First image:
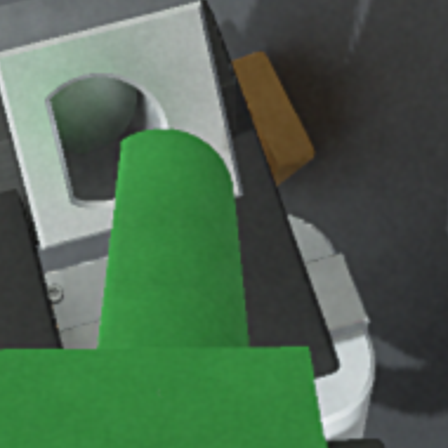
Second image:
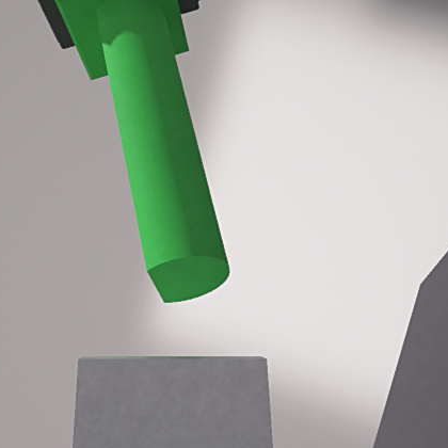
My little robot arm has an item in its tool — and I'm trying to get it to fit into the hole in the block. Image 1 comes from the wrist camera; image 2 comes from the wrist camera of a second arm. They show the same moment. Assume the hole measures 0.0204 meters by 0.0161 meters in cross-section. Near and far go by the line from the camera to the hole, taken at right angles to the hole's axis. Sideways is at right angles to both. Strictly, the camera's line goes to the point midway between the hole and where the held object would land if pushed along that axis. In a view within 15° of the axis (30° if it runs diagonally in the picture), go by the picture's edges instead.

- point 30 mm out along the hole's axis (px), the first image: (126,202)
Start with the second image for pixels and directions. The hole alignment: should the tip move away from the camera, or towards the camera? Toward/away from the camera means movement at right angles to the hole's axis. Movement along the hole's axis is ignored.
away
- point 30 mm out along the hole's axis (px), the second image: (154,251)
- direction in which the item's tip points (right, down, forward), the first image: [0.01, -0.28, 0.96]
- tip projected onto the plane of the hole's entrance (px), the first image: (141,153)
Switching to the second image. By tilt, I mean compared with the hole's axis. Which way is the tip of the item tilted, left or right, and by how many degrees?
Right, 11 degrees
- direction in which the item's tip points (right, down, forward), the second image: [0.19, 0.89, -0.41]
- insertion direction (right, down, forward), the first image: [-0.17, -0.23, 0.96]
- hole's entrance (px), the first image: (99,141)
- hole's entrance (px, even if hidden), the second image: (153,382)
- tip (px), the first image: (163,195)
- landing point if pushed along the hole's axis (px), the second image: (183,376)
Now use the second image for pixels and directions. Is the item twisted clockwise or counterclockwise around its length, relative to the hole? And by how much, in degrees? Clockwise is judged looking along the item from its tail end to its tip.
11° clockwise
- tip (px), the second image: (182,280)
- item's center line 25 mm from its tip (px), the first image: (161,267)
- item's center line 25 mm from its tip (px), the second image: (160,182)
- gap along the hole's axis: 20.7 mm
